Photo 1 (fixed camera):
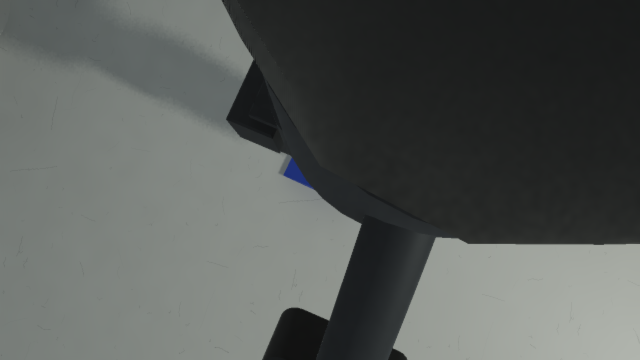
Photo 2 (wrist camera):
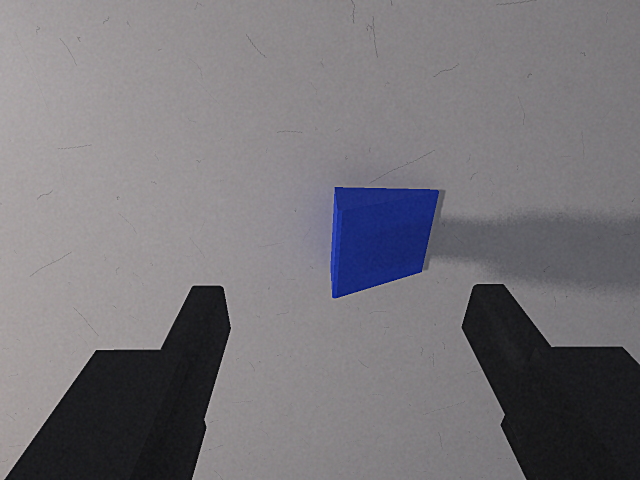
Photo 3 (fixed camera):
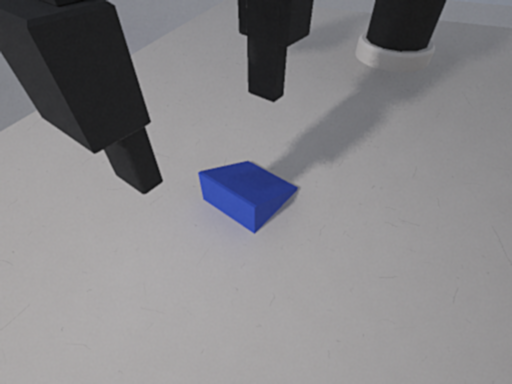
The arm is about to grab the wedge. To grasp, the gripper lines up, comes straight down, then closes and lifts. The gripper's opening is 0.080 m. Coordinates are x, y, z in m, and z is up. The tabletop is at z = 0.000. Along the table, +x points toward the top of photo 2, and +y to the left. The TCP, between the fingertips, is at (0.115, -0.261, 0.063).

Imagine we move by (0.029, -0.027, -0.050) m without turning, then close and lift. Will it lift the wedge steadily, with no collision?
No
